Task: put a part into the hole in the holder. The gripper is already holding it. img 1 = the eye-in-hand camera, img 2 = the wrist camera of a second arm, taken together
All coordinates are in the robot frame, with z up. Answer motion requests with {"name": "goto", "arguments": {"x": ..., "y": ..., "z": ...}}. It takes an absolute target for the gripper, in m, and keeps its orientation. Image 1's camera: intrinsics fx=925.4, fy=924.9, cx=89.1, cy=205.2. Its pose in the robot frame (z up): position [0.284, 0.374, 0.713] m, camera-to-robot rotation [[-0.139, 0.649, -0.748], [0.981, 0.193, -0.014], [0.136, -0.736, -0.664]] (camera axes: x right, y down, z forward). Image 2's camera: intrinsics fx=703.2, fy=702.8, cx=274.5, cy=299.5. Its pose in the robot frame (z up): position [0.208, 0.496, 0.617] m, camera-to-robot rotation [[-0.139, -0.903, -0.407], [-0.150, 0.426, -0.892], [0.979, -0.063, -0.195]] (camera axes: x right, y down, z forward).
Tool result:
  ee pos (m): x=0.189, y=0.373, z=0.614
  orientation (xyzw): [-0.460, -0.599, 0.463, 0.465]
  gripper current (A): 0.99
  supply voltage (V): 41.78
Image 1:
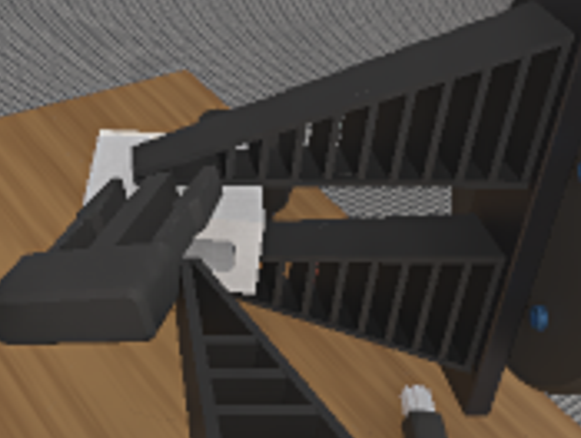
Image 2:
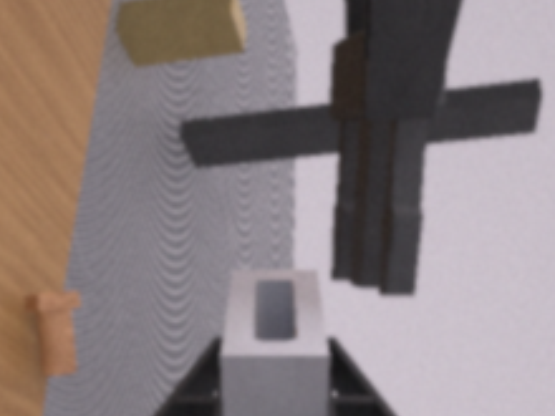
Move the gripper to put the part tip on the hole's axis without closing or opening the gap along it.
{"name": "goto", "arguments": {"x": 0.191, "y": 0.377, "z": 0.598}}
